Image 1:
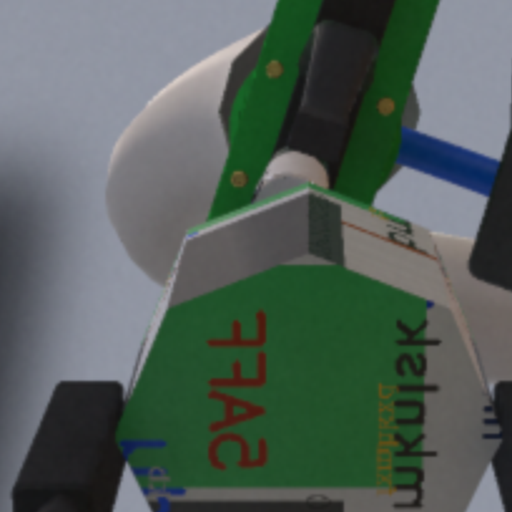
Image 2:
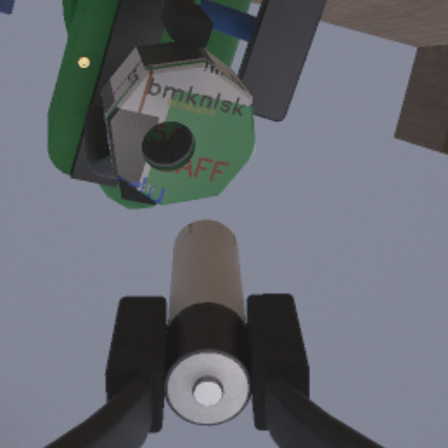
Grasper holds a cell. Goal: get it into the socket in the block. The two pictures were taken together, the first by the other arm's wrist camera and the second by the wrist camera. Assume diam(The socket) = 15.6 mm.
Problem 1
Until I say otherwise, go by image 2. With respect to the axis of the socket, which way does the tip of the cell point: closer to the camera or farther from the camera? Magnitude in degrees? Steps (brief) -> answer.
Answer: If it were straight, the cell would be seen about 33° from end-on
It's seen about 26° from end-on
Its rear end leans 33 - 26 = 7° closer to the camera, so its tip points farther from the camera
Final answer: Farther, 7 degrees
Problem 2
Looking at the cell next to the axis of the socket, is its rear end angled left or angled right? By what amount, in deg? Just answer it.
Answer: Left, 8 degrees
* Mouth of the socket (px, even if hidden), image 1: (280, 359)
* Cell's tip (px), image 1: (287, 211)
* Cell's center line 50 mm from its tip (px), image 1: (298, 175)
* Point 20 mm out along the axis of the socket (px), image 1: (283, 297)
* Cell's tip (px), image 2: (205, 249)
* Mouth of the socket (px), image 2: (168, 146)
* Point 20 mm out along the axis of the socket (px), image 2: (179, 176)
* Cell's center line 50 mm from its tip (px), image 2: (207, 388)
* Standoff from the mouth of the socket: 56.9 mm
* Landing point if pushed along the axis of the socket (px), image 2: (168, 146)
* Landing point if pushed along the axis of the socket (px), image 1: (280, 359)
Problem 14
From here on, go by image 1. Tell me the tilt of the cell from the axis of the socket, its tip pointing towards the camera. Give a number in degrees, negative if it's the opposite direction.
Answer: +11
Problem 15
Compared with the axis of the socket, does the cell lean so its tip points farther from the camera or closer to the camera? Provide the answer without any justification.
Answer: Closer
